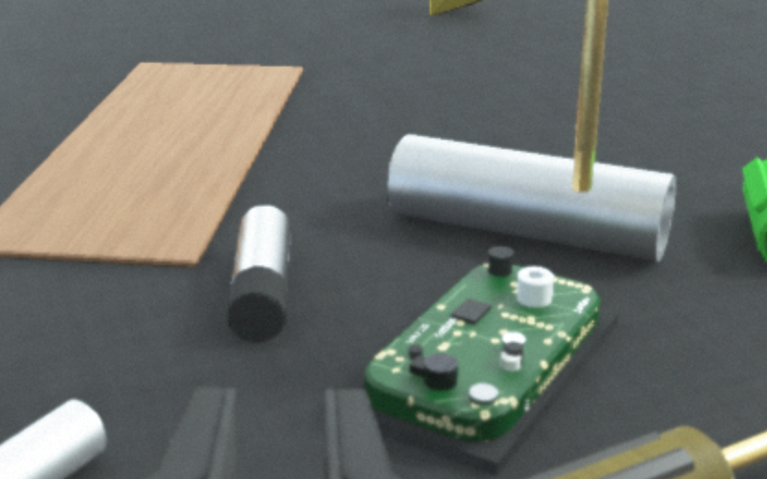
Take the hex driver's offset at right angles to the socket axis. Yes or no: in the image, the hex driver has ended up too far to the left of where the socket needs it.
No
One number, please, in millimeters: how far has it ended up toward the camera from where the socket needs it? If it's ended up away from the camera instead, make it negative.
+1.4 mm
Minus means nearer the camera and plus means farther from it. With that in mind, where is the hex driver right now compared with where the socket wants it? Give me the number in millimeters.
-1.4 mm
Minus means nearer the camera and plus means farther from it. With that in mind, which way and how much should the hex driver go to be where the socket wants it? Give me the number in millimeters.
+1.4 mm
